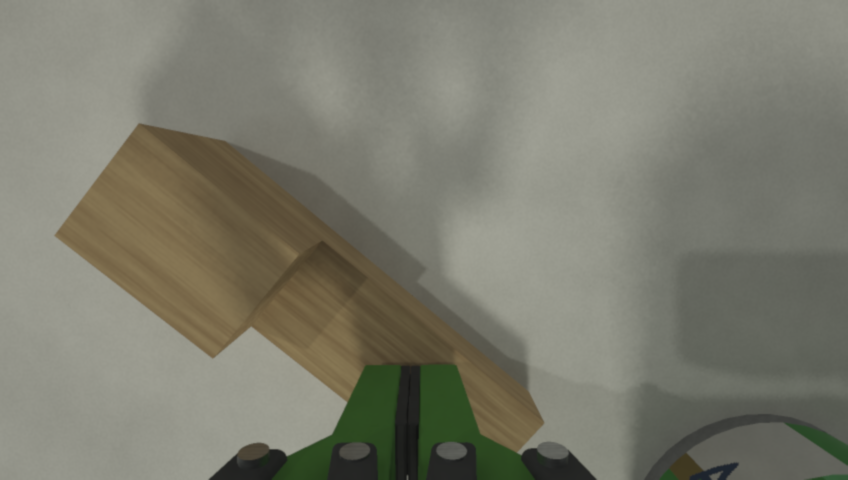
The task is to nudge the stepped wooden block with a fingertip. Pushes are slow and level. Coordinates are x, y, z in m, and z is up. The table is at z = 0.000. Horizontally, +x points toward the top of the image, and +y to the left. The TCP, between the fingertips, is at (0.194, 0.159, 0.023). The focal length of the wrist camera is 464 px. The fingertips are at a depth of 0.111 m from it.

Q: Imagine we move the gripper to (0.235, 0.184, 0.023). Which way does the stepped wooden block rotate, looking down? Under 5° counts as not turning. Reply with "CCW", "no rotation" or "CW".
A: CCW

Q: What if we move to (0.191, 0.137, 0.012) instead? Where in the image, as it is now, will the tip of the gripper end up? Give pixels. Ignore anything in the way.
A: (493, 382)

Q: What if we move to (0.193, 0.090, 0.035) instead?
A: (733, 421)
